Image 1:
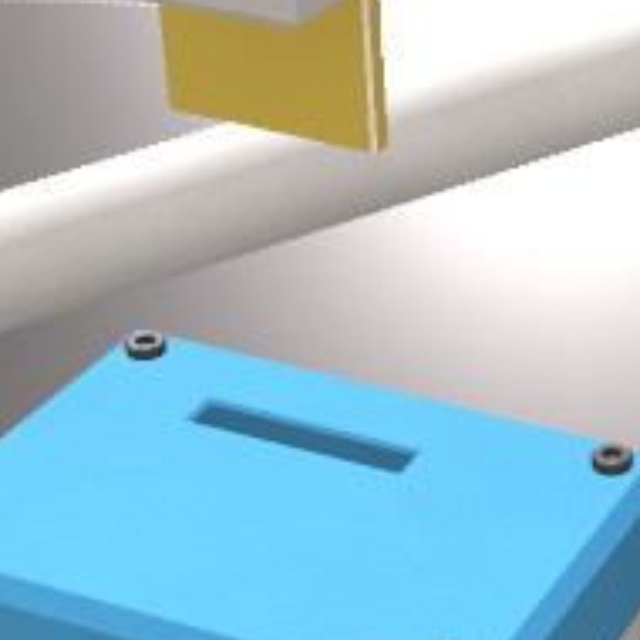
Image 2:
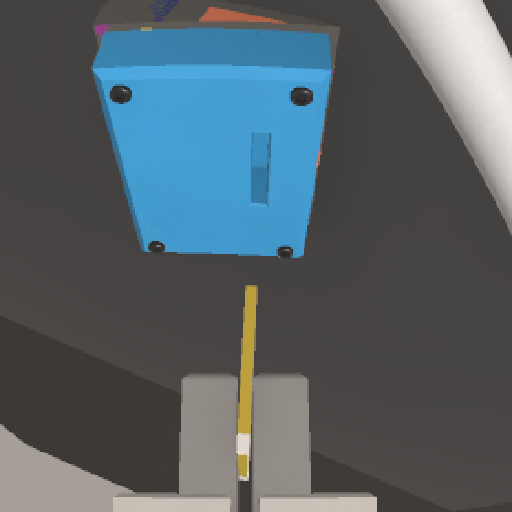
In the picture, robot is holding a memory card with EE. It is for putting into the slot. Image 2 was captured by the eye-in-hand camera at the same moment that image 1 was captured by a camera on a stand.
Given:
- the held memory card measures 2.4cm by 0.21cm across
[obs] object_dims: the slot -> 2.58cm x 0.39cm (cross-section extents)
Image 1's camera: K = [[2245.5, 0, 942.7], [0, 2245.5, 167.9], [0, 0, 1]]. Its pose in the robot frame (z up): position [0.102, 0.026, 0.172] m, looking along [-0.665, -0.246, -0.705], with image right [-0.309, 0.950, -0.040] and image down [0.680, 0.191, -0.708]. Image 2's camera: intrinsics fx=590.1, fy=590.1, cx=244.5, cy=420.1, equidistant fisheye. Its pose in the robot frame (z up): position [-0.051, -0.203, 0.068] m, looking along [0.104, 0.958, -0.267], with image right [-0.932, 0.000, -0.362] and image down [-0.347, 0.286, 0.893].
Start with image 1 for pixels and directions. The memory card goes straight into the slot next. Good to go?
Yes. It's lined up and straight, so guide it straight in.
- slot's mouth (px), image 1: (302, 435)
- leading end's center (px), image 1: (278, 128)
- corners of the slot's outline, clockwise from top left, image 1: (189, 418), (210, 400), (416, 451), (398, 470)
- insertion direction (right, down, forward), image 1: [-0.06, 0.89, 0.46]
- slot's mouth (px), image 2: (258, 172)
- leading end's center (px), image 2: (250, 314)
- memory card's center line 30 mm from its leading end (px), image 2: (243, 458)
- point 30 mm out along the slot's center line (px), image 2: (253, 280)
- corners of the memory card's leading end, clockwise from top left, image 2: (245, 284), (257, 285), (255, 338), (245, 338)
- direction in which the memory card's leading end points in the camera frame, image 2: [0.05, -0.96, 0.28]
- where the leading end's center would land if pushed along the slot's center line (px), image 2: (258, 173)
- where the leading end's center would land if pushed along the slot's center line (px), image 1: (304, 436)
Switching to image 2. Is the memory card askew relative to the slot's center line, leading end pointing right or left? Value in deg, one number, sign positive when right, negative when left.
0
